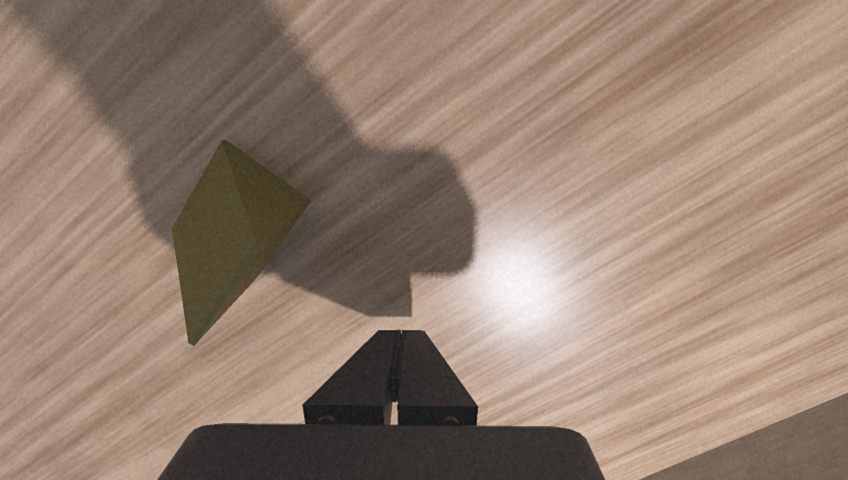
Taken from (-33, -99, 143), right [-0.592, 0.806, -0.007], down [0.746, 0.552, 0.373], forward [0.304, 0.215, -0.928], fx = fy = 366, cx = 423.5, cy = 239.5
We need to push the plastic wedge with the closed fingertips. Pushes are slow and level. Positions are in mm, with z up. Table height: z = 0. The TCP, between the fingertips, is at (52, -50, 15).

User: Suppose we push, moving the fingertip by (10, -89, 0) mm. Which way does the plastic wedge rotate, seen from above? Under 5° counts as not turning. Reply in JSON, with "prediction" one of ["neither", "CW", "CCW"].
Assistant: {"prediction": "CW"}
